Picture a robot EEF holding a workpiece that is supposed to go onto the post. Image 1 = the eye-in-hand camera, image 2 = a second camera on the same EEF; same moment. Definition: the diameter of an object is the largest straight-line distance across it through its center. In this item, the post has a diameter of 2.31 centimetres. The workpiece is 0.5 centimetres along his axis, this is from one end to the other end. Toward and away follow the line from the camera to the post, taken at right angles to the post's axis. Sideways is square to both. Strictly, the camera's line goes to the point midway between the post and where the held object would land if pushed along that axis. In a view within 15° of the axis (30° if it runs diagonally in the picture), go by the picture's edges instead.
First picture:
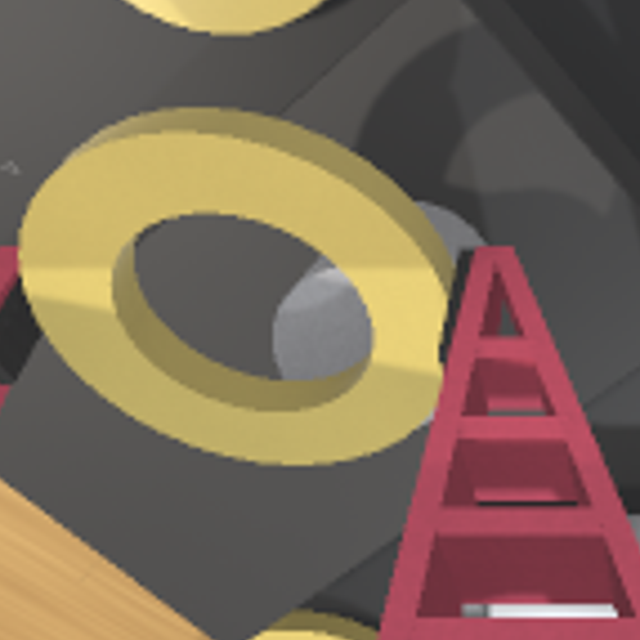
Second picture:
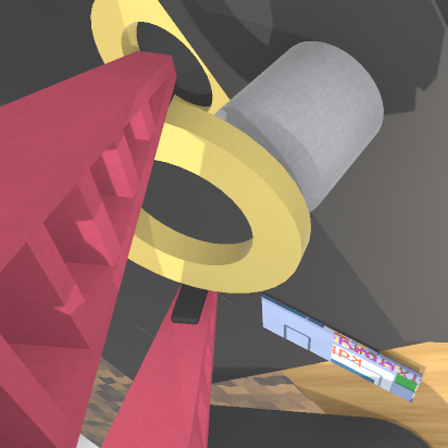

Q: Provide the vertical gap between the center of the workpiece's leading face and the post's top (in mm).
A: 6.5
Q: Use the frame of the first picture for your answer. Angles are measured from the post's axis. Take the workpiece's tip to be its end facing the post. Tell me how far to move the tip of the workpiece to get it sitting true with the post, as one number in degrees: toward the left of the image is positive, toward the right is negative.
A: -8°
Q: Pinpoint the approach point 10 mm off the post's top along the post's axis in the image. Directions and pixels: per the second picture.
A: (229,201)
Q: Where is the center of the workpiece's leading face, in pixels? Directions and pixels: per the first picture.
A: (262,290)
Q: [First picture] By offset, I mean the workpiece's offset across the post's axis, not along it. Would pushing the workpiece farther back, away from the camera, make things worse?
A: No
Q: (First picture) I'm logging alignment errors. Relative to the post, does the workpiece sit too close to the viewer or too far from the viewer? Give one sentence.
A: It sits too close to the viewer.
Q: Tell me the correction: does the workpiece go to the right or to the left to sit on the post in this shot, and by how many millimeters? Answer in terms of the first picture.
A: To the right, 13.7 millimeters
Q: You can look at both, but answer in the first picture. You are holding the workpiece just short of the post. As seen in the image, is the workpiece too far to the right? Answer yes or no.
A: No
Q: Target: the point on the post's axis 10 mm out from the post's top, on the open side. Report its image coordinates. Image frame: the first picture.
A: (343,395)
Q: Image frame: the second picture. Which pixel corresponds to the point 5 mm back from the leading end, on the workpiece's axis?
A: (179,215)
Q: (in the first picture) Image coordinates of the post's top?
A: (369,353)
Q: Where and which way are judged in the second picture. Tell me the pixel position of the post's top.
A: (264,164)
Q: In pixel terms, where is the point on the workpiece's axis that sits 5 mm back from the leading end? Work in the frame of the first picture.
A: (246,318)
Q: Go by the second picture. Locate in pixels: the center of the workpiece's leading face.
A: (192,195)
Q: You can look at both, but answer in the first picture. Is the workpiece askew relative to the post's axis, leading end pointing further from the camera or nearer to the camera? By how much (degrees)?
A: 10 degrees nearer
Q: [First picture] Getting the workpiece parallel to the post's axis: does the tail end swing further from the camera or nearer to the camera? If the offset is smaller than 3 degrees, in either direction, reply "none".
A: Nearer
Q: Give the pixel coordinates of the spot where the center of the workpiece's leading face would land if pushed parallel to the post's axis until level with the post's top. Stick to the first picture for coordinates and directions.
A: (283,267)
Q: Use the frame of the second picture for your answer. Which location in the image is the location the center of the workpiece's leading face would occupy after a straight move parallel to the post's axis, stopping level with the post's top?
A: (215,173)
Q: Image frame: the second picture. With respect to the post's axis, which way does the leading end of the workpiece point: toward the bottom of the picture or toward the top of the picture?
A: Up
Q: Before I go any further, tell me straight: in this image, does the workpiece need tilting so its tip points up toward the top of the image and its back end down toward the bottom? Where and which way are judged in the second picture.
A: No
